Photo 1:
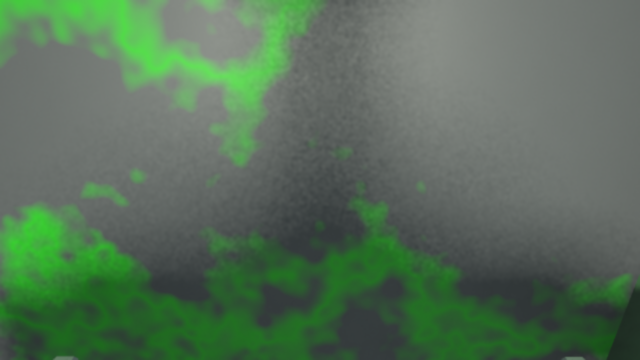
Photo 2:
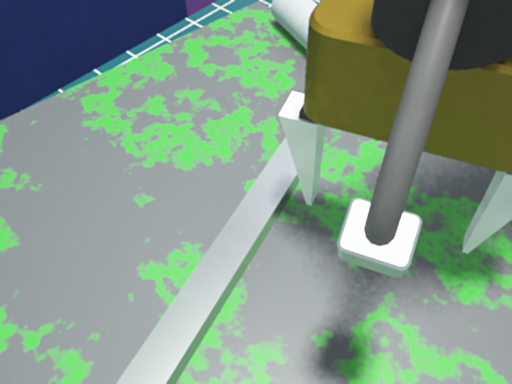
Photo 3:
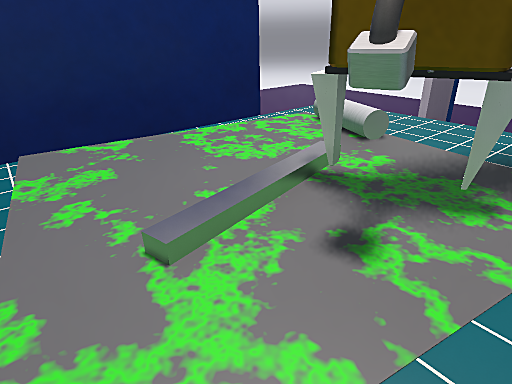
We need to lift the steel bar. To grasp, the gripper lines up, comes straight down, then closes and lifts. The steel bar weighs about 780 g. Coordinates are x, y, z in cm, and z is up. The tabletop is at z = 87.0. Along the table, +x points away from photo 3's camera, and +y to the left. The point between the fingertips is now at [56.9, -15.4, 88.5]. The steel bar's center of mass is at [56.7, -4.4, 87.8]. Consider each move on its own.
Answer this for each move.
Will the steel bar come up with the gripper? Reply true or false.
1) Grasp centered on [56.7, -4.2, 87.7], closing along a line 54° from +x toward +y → true
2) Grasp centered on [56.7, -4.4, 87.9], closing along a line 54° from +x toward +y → true
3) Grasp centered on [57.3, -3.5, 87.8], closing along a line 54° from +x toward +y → true
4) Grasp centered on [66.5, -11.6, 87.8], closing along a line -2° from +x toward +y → false
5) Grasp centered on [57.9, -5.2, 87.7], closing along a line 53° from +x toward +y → true
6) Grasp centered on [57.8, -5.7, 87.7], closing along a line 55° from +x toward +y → true
